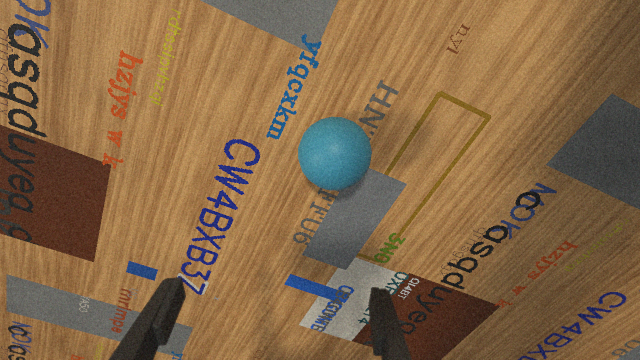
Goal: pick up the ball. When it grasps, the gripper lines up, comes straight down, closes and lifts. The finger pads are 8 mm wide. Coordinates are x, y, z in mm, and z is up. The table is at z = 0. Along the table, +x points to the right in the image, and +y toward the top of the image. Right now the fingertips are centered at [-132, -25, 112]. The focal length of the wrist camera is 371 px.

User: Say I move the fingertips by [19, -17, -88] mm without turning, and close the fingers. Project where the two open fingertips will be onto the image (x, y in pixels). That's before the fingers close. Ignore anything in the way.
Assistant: [285, 175] and [389, 181]

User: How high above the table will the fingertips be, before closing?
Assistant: 24 mm

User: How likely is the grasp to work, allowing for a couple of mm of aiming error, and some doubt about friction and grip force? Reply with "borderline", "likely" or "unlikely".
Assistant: borderline

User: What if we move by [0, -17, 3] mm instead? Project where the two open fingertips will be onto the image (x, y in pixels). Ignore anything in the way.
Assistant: [192, 331] and [366, 340]

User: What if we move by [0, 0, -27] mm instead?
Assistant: [209, 226] and [362, 234]

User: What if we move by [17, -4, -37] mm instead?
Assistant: [262, 219] and [404, 226]

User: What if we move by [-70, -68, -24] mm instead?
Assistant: [77, 346] and [198, 352]

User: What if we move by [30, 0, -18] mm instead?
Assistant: [291, 244] and [453, 252]
